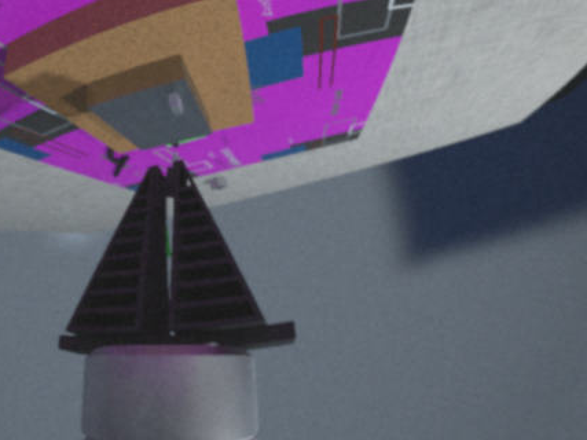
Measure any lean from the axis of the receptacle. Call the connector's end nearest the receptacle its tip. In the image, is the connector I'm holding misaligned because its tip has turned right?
Yes

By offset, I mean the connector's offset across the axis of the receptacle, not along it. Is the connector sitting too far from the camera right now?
Yes

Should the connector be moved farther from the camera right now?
No

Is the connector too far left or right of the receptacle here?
left

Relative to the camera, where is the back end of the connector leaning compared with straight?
Away from the camera

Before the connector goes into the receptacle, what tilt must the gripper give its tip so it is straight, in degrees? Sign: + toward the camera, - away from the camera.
-8°
